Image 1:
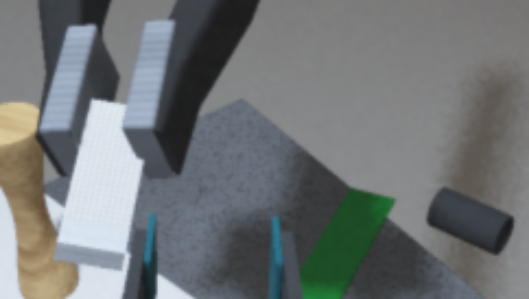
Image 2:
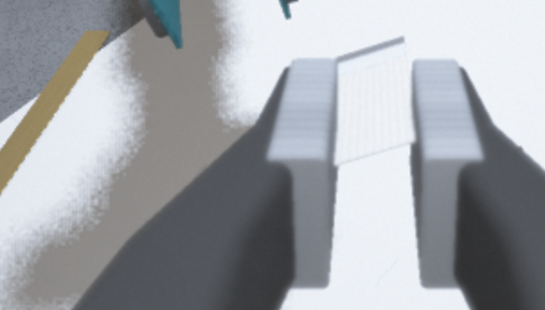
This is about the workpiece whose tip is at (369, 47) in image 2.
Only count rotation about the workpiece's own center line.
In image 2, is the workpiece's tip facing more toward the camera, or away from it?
away
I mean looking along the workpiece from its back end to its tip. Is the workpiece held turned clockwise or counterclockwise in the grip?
counterclockwise
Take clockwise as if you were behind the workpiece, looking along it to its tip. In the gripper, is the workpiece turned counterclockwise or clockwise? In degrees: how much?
counterclockwise, 19°
